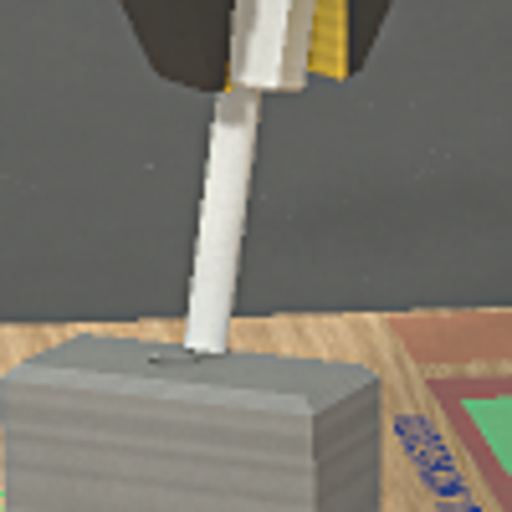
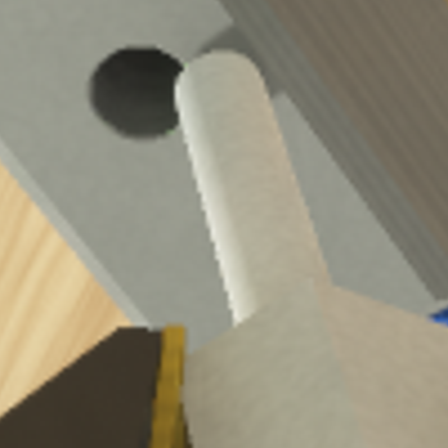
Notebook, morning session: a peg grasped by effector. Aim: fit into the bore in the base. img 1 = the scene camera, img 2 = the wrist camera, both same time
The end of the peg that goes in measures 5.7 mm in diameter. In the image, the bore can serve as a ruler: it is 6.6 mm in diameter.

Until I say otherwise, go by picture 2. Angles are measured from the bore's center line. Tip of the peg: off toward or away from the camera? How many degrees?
Away, 3.0°
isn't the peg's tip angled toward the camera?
no
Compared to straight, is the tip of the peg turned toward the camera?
No
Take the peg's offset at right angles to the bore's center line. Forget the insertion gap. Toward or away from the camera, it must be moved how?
Away from the camera
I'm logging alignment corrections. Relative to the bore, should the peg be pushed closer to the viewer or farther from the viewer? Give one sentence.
It should be pushed farther from the viewer.
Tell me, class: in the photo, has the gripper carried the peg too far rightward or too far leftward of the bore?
It has carried it too far rightward.
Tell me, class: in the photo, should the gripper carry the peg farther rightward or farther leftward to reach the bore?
It should carry it farther leftward.
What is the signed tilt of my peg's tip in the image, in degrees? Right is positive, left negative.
-10.9°
